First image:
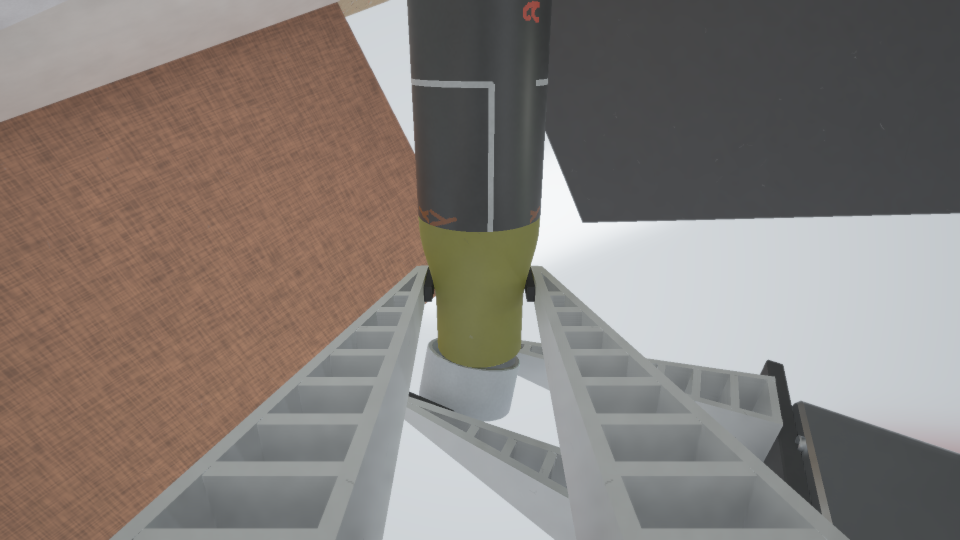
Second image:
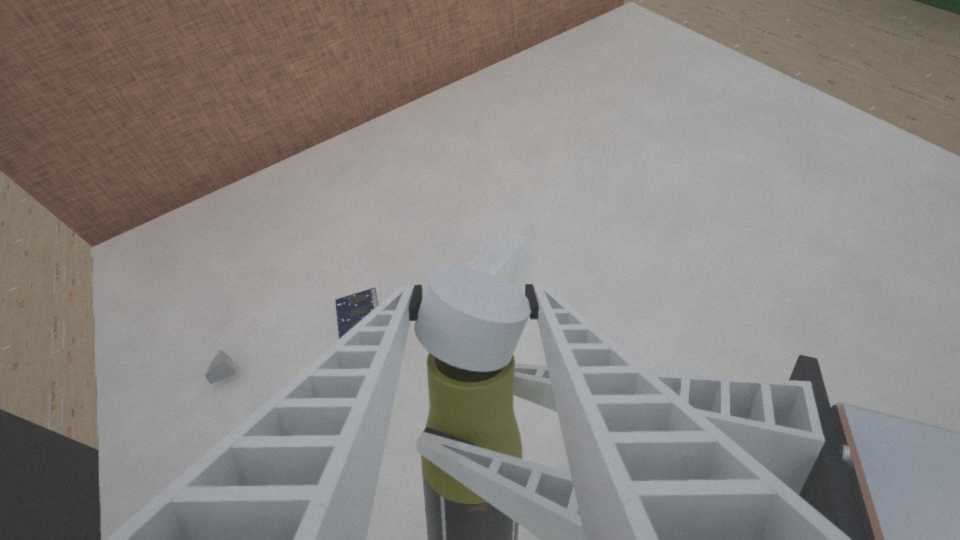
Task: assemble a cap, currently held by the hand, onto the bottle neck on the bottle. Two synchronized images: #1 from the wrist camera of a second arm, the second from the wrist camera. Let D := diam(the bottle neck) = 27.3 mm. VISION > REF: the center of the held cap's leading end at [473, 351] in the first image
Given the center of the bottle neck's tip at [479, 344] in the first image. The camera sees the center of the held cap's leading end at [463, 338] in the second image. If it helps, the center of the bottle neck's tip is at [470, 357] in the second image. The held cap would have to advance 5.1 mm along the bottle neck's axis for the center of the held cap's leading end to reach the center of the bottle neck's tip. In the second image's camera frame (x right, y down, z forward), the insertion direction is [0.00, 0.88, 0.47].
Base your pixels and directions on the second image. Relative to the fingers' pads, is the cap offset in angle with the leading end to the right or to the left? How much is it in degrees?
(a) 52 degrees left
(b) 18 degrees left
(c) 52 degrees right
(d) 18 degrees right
b
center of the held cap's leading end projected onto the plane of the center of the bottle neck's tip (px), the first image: [473, 339]
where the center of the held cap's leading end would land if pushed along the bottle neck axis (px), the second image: [464, 351]
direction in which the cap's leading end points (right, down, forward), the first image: [0.19, -0.97, -0.14]
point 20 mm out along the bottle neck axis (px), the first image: [479, 393]
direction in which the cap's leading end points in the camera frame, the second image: [-0.31, 0.87, 0.39]
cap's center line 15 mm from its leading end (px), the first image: [465, 393]
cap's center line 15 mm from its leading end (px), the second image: [478, 297]
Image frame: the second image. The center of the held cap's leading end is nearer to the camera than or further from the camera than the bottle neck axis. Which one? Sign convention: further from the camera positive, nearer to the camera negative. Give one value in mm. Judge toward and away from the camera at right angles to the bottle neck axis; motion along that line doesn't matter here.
3.0
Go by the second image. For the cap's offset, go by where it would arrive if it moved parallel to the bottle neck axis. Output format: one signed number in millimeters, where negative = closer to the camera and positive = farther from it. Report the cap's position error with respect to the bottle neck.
3.0
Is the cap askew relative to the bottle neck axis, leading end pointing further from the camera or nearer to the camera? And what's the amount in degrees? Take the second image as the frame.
nearer, 4 degrees
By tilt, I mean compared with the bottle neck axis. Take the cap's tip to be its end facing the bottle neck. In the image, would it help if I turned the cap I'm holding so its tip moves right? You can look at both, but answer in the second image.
Yes
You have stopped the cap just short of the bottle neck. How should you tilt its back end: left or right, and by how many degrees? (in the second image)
Left, 18°
